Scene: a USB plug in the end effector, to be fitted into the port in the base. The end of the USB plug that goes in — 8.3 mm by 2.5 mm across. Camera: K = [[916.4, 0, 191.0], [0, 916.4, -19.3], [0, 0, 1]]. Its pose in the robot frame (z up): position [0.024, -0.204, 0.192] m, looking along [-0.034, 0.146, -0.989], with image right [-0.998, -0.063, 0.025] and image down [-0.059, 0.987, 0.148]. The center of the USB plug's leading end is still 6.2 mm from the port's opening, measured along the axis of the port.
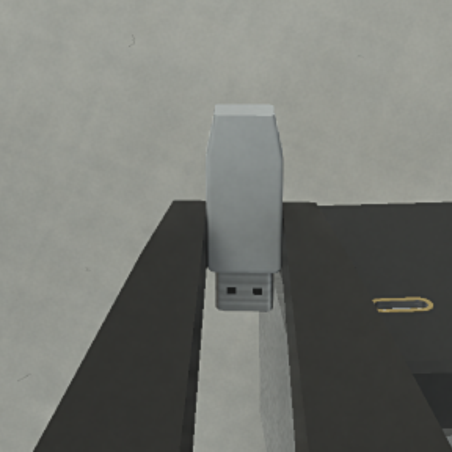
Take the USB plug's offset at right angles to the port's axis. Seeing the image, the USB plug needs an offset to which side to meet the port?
The right
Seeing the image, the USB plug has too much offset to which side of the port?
The left
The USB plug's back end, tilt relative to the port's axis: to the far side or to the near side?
Near side
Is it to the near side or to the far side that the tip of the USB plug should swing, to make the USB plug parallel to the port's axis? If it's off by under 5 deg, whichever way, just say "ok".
ok
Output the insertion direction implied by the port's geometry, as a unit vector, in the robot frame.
[-0.08, 1.00, 0.00]
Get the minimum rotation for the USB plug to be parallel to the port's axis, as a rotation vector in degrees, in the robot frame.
[2, 0, 1]
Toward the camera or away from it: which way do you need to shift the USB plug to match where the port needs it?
Away
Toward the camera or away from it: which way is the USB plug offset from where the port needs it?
Toward
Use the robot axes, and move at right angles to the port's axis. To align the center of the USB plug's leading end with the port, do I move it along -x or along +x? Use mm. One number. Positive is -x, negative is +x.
+25.2
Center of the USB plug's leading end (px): [244, 307]
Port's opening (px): [400, 304]
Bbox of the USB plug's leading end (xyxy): [215, 302, 273, 313]
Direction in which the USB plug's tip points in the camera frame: [0.01, 0.98, 0.19]
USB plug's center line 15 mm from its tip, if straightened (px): [242, 207]
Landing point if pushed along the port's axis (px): [244, 348]
